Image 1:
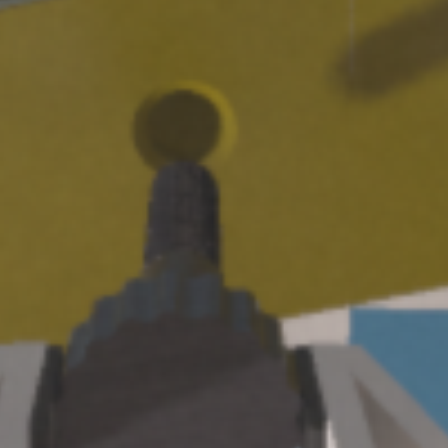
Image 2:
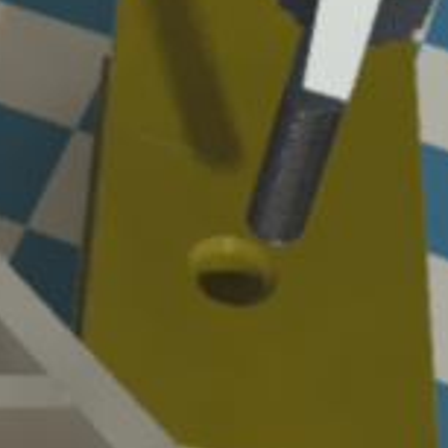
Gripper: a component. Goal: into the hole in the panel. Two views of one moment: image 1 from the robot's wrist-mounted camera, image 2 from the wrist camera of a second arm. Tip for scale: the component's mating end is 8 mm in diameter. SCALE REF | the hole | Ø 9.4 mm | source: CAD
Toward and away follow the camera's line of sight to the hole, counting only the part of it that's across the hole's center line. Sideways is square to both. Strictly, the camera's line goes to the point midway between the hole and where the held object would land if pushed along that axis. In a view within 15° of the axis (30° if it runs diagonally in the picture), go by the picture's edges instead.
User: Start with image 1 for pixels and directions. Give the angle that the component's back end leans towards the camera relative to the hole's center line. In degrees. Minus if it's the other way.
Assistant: -2

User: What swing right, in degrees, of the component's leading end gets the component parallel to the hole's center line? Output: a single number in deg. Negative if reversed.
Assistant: -1

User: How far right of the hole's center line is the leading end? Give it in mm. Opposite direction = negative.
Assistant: 0

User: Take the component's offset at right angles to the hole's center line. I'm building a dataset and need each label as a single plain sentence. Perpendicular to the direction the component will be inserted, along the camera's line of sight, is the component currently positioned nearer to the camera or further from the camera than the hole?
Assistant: It is positioned further from the camera.

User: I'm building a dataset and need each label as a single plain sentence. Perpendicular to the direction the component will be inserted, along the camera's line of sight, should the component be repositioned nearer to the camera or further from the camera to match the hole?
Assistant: It should be repositioned nearer to the camera.
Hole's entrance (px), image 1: [184, 130]
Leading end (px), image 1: [184, 192]
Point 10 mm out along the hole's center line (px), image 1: [184, 154]
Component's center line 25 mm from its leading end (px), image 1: [181, 282]
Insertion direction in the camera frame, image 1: [0.00, -0.26, 0.97]
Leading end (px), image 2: [274, 223]
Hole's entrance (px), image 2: [231, 271]
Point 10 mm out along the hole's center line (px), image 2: [243, 224]
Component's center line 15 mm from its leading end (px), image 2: [297, 150]
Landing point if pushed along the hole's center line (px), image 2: [258, 280]
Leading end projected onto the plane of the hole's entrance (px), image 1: [184, 160]
